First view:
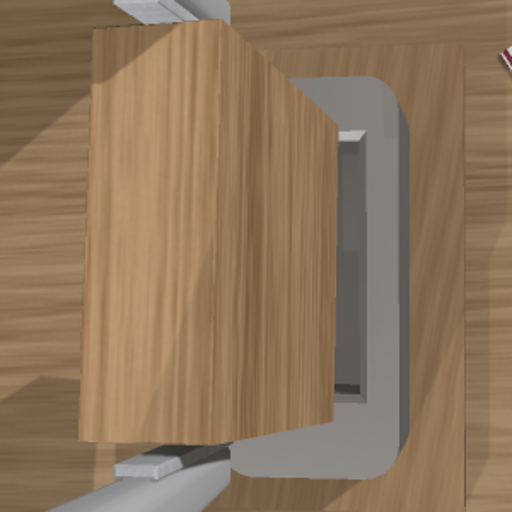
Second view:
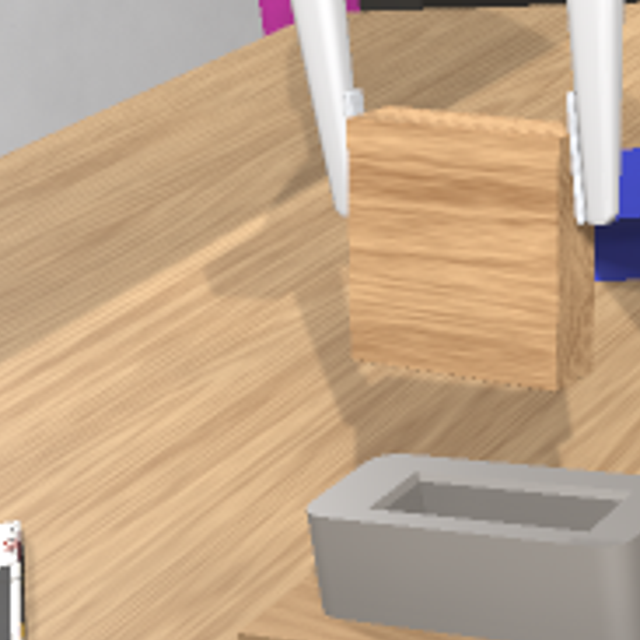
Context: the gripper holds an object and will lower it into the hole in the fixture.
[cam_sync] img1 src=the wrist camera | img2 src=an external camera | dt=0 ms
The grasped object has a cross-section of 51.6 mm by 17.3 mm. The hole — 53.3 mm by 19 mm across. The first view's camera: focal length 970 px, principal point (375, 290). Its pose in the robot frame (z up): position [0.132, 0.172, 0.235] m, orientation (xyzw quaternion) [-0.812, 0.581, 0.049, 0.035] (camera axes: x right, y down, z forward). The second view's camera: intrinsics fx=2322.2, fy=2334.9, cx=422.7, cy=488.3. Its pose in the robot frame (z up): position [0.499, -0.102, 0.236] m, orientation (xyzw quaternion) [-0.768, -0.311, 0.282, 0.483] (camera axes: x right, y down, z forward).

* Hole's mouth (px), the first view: (313, 267)
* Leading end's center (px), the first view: (289, 272)
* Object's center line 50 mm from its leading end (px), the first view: (163, 233)
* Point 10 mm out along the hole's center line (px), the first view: (304, 266)
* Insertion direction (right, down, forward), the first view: [0.12, 0.00, 0.99]
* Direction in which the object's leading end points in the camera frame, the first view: [0.23, 0.08, 0.97]
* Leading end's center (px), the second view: (470, 366)
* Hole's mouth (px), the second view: (498, 500)
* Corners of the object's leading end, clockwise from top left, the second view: (351, 360), (391, 342), (592, 372), (556, 392)
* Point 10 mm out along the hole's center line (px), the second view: (493, 459)
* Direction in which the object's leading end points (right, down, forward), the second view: [0.01, 0.95, 0.33]
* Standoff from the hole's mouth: 32.8 mm
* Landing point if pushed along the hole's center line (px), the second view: (488, 502)
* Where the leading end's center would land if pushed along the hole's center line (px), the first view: (321, 275)

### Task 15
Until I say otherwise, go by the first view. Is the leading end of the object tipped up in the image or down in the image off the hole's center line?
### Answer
Down

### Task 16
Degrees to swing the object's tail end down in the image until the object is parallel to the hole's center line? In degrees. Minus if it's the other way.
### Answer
4.5

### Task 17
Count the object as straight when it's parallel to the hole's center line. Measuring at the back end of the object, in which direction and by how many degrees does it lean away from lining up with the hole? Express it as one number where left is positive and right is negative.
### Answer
+6.3°

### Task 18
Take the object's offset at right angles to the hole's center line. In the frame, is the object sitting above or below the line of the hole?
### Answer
Below

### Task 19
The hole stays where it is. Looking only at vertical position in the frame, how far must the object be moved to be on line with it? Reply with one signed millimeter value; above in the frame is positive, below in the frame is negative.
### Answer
+1.7 mm
